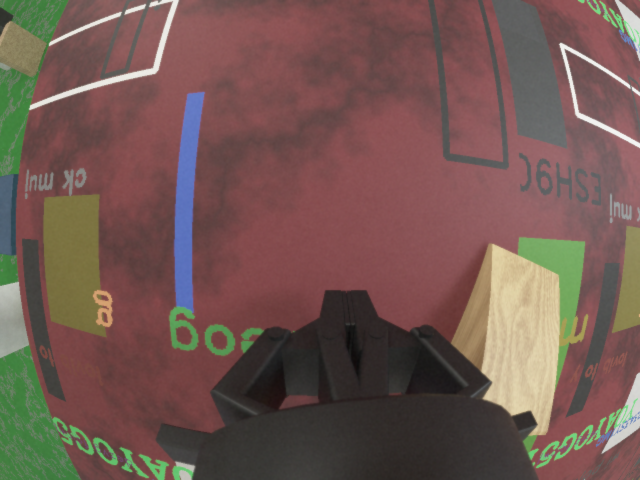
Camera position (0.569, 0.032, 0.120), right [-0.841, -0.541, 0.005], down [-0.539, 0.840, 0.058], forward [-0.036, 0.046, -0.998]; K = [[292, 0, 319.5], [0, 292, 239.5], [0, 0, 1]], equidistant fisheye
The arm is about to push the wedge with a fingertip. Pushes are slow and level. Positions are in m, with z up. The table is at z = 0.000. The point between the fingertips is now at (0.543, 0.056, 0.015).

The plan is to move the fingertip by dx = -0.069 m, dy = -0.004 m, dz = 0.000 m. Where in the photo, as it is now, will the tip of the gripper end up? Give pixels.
(474, 376)

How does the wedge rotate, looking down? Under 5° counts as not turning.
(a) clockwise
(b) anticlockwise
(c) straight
b

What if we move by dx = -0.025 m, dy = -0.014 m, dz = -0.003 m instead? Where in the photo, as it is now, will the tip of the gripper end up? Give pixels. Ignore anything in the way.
(415, 314)
